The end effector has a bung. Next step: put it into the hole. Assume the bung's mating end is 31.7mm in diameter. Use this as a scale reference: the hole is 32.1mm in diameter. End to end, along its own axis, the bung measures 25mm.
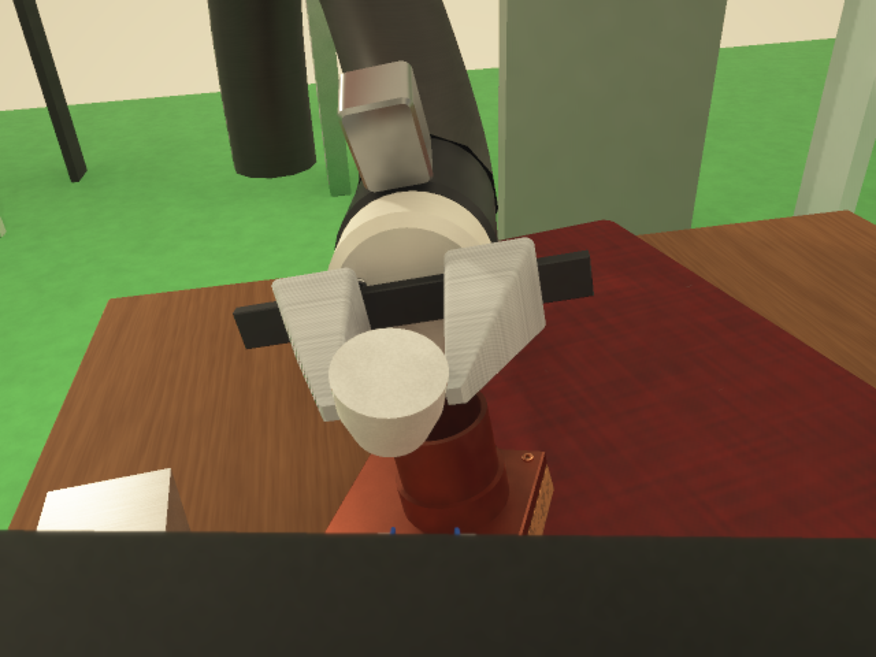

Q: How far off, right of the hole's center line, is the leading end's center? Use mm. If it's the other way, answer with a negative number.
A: -14.9

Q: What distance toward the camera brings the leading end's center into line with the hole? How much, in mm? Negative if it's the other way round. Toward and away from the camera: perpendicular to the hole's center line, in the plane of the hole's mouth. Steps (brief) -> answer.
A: Leading end at [391, 424], hole at [435, 411]
Gap along the axis ≈ 16.0 mm
Pushed straight in, it lands at [402, 465]
Its miss has a component of 42.7 px toward the camera
Scale that way ≈ 1.81 px/mm
Offset = 42.7 / 1.81 = 23.6 mm
Final answer: -23.6

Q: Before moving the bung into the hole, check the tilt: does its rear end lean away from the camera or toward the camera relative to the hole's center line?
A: toward

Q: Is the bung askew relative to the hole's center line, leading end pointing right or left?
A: left
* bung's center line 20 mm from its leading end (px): [389, 381]
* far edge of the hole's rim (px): [428, 387]
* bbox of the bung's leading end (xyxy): [351, 394, 429, 457]
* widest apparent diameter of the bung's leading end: 78 px
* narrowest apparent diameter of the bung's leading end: 63 px
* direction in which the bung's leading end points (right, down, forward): [-0.01, 0.71, 0.70]
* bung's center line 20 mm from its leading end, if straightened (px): [375, 369]
